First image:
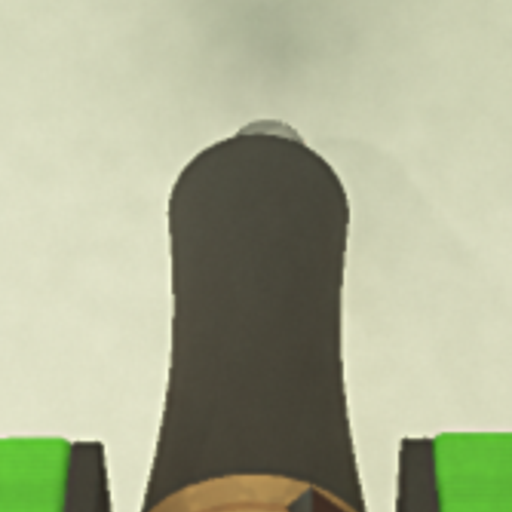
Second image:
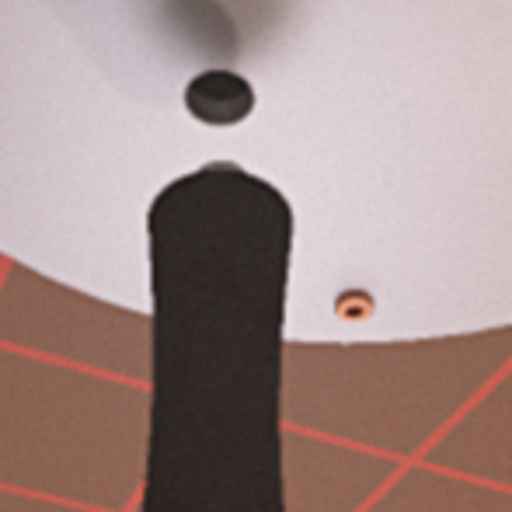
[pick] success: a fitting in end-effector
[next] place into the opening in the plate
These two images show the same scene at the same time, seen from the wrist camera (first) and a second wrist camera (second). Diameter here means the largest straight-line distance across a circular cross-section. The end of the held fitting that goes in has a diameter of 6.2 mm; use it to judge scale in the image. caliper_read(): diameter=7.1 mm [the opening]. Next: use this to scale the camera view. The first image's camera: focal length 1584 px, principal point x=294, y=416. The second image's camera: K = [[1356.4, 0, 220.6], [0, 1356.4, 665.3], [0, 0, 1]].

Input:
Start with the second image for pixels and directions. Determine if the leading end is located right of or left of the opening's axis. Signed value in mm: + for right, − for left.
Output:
0.5
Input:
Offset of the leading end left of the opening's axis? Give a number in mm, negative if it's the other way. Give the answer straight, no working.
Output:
-0.5
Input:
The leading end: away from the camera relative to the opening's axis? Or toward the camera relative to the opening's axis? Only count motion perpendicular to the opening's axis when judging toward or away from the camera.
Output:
away
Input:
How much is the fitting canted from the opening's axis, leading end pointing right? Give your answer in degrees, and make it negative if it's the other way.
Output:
0
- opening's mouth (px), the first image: x=267, y=158
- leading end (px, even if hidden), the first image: x=258, y=185
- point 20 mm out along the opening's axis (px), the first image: x=266, y=267
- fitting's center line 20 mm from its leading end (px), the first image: x=257, y=307
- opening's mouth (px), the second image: x=219, y=99
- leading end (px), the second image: x=221, y=181
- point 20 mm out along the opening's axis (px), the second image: x=215, y=248
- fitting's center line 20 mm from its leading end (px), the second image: x=217, y=338
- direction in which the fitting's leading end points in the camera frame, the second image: [0.02, -0.90, 0.43]
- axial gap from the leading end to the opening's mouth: 9.4 mm
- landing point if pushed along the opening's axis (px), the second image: x=223, y=114
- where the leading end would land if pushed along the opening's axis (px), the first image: x=259, y=138
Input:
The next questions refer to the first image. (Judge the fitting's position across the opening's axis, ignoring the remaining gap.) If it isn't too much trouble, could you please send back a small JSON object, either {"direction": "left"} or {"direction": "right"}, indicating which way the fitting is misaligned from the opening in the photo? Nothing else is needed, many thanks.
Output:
{"direction": "left"}
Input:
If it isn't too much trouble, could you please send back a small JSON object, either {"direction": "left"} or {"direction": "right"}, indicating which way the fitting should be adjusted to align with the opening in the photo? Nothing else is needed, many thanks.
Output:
{"direction": "right"}
